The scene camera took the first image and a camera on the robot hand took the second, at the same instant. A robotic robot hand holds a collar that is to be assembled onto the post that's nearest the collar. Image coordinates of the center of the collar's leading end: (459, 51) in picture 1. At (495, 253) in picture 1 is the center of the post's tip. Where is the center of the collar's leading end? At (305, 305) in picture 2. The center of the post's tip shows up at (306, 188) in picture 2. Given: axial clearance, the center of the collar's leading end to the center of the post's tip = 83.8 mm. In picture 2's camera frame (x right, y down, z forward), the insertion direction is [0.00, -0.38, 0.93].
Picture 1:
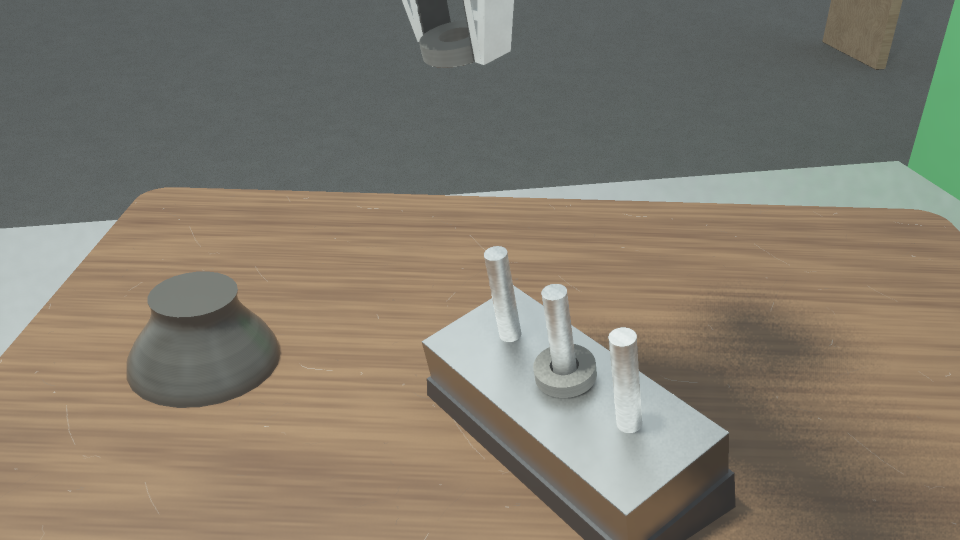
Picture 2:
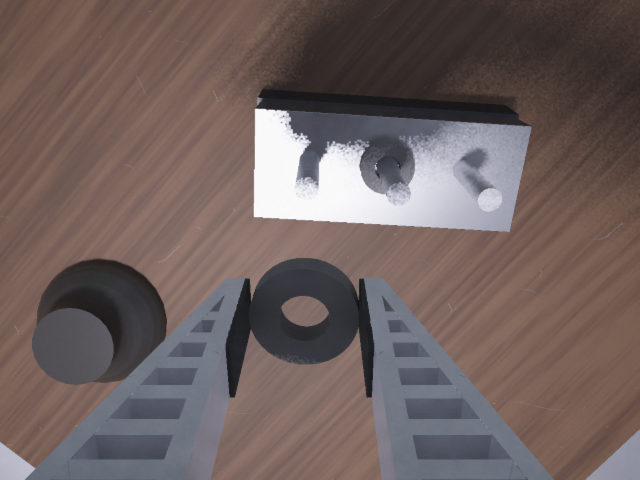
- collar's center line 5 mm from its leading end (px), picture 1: (456, 37)
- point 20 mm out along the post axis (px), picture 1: (487, 210)
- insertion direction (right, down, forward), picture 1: [0.16, 0.78, 0.61]
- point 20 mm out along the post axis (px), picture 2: (305, 206)
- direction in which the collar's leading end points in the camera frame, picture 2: [0.04, -0.38, 0.92]
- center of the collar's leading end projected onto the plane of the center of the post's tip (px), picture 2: (312, 191)
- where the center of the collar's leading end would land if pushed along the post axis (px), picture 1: (497, 257)
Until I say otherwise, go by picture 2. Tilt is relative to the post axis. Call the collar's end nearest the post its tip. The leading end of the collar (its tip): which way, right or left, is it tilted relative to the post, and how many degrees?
Right, 2°
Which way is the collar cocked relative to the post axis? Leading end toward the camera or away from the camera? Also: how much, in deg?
0°
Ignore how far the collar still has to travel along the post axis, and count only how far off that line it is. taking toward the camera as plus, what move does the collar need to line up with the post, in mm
+1.0 mm
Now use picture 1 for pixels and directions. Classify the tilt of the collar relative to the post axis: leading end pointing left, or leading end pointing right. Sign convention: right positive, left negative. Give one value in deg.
1
